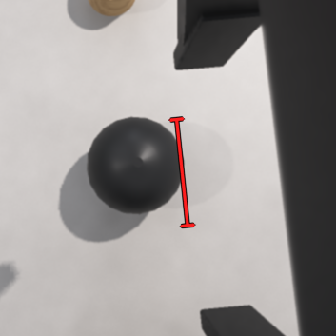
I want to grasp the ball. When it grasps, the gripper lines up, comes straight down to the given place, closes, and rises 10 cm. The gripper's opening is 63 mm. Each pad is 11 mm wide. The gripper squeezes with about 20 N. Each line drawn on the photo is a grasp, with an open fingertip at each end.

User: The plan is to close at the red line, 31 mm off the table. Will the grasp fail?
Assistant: Yes
